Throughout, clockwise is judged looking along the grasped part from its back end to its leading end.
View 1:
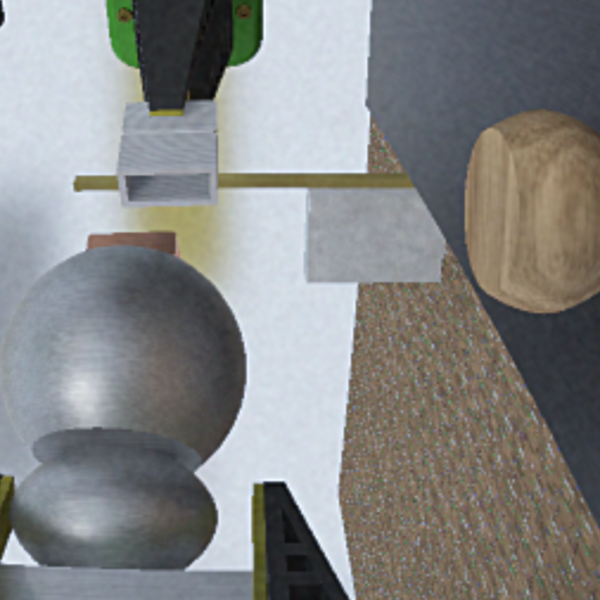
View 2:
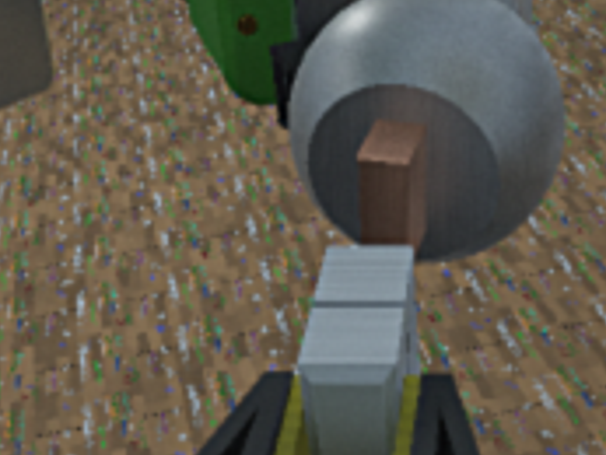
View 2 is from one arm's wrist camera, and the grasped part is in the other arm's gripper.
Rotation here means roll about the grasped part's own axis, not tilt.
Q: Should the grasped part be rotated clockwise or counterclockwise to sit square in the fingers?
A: clockwise

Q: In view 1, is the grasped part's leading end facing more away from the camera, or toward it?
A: away
